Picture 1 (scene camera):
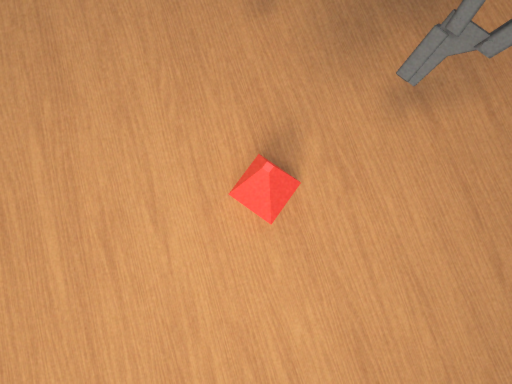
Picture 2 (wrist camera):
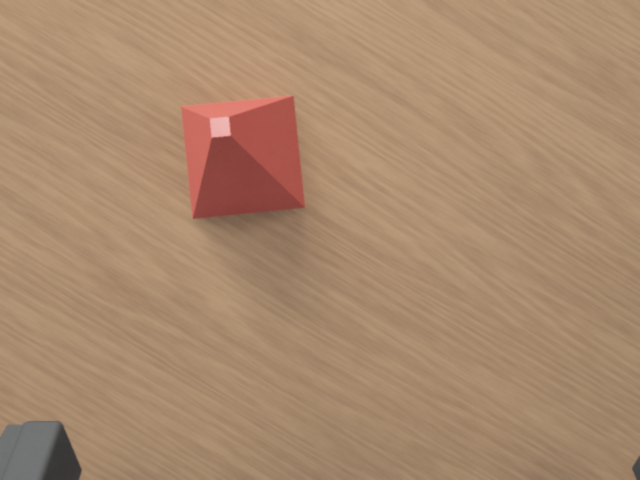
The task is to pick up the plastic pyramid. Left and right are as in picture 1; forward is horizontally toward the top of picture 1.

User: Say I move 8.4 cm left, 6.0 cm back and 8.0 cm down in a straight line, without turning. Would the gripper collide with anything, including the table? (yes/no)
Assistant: yes
